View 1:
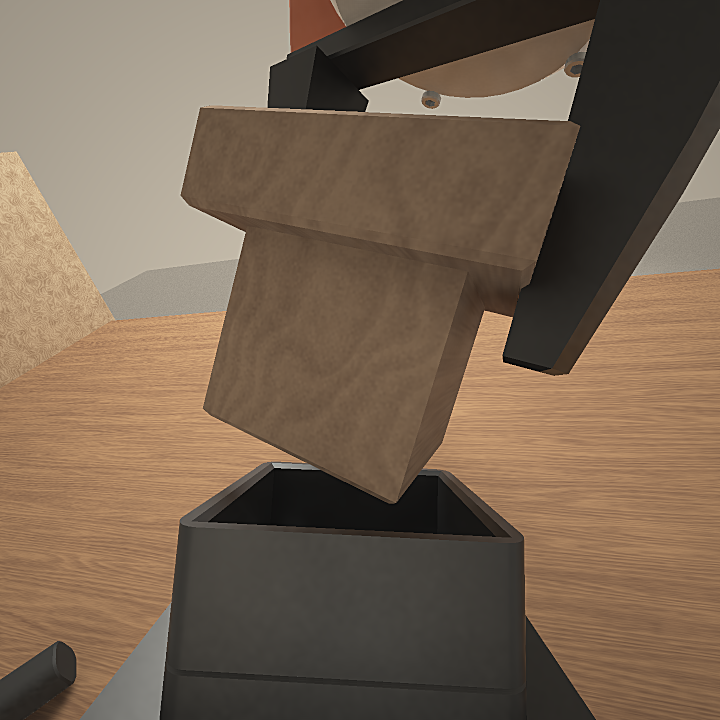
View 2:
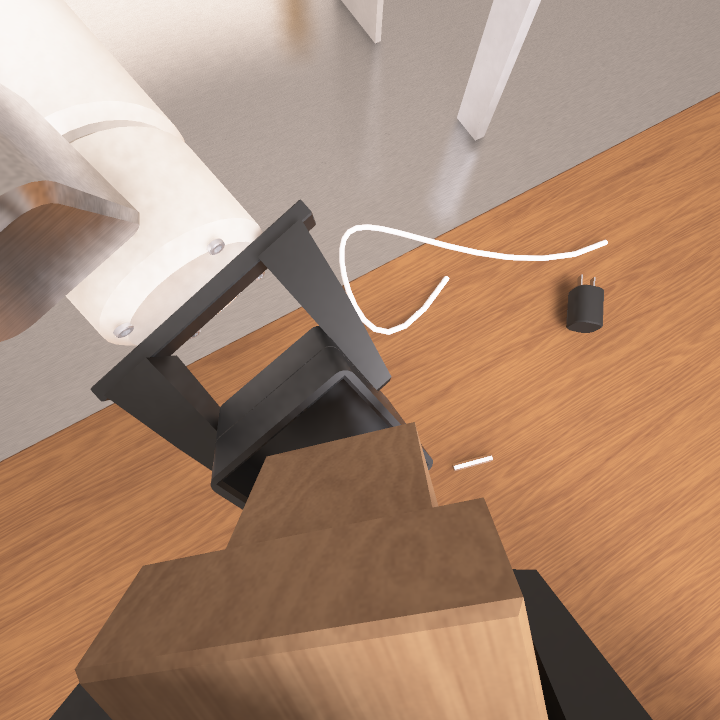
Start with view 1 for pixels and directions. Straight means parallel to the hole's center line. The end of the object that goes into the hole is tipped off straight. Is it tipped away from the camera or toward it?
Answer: away
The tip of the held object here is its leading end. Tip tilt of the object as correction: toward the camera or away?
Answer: As correction, the tip should be tilted 13° toward the camera.
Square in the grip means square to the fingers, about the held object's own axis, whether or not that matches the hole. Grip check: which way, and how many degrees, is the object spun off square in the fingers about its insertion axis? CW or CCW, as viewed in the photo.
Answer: CCW 17°
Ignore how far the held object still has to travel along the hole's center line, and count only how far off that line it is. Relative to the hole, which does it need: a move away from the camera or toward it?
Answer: toward
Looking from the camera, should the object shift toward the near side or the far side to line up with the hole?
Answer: Near side
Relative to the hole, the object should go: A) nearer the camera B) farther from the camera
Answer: A
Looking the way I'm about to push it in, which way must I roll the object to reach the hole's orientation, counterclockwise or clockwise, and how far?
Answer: Counterclockwise, 21°.
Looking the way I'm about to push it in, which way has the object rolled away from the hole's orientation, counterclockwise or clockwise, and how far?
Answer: Clockwise, 21°.
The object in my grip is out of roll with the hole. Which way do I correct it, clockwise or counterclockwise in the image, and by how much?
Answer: Counterclockwise, by 21°.
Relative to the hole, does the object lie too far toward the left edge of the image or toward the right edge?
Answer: It lies too far toward the left edge.
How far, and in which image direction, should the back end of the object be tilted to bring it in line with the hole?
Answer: 13° to the left
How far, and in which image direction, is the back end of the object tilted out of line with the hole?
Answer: 13° to the right
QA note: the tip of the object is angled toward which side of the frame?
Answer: Left
